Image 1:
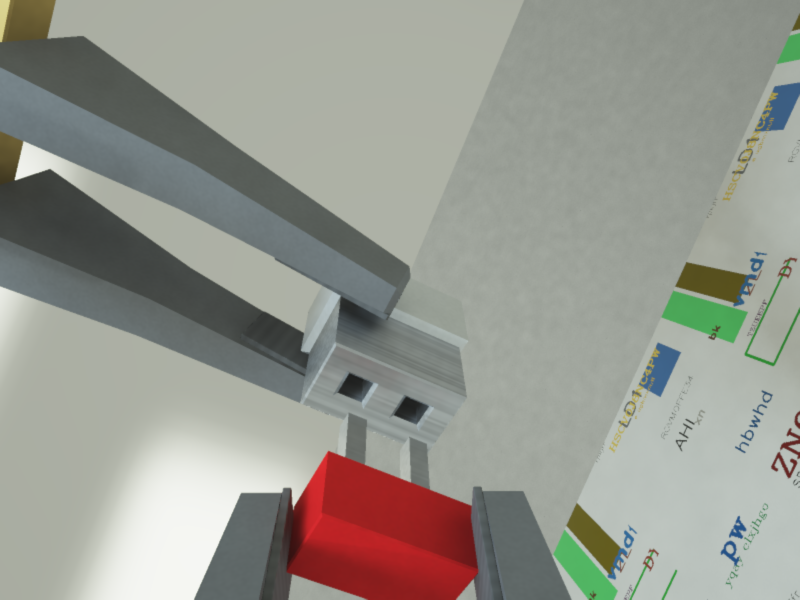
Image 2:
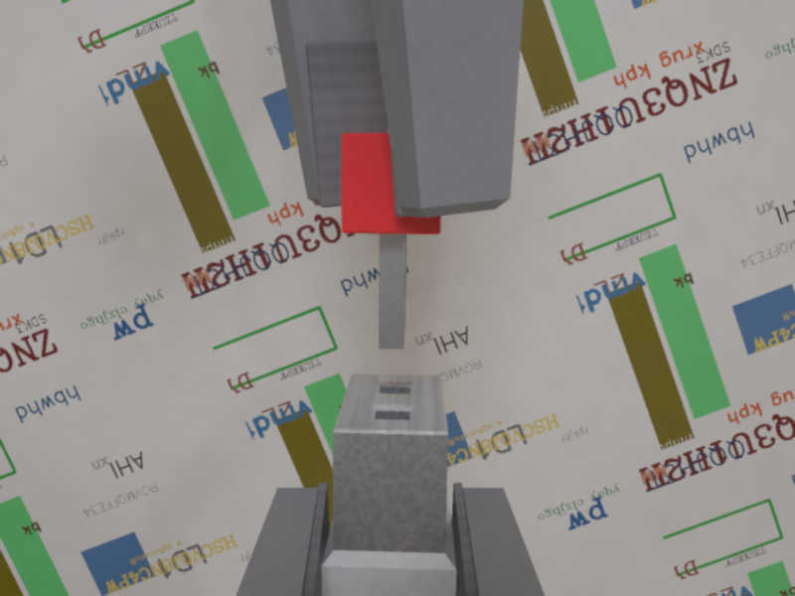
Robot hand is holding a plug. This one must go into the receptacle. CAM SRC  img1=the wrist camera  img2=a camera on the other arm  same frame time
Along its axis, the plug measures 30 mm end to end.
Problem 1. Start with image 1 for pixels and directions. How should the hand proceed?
It's lined up and straight, so slide it straight in.
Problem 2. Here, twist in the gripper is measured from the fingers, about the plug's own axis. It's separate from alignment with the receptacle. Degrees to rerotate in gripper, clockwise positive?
-27°
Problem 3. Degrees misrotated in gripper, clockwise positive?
+27°
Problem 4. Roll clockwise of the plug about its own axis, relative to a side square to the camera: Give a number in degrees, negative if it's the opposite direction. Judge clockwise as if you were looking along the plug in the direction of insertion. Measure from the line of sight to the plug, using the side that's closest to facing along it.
26
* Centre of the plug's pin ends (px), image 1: x=383, y=435
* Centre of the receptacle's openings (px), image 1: x=383, y=401
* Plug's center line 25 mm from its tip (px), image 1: x=382, y=546
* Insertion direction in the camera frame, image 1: [0.00, -0.49, 0.87]
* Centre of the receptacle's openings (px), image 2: x=393, y=399
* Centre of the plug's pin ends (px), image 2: x=392, y=336
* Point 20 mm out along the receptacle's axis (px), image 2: x=395, y=271
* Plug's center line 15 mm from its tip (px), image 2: x=393, y=238
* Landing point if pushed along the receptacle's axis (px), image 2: x=392, y=399
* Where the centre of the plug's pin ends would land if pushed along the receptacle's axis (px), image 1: x=384, y=401
